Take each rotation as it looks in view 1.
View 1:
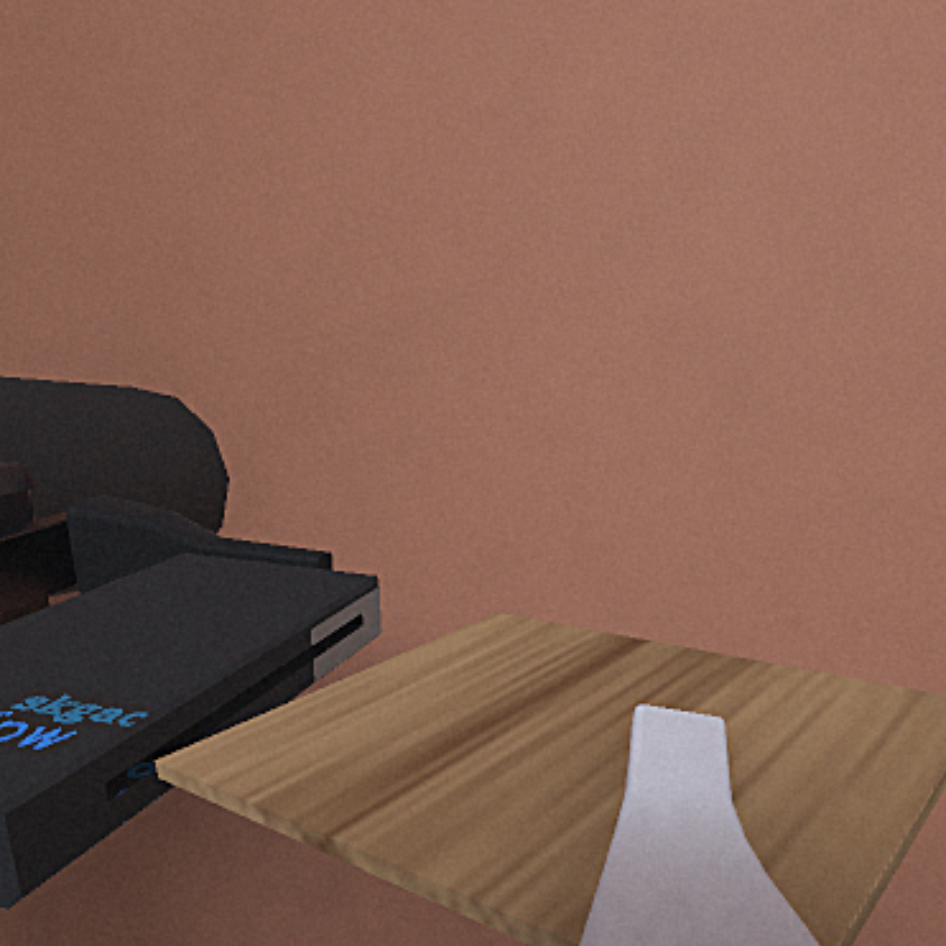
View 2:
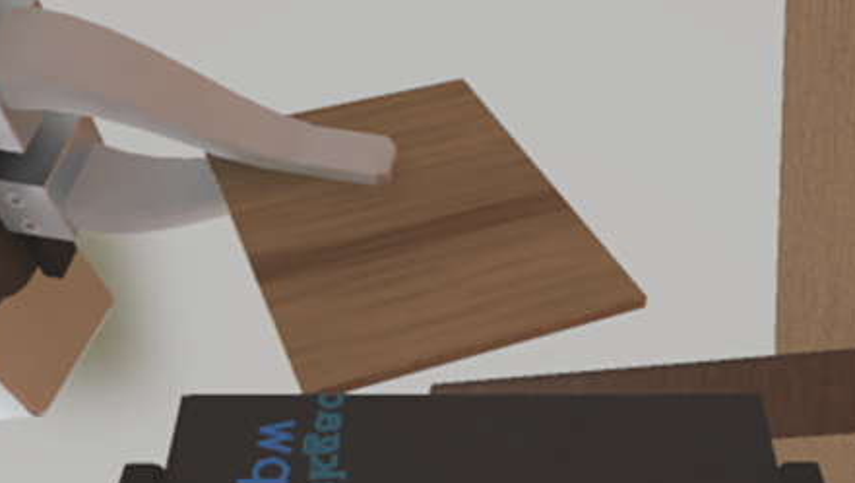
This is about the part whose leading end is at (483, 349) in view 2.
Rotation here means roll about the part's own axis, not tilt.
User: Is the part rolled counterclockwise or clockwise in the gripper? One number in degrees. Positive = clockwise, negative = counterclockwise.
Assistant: -3
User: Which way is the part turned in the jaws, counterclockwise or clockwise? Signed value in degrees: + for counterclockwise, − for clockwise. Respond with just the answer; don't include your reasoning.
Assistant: 3
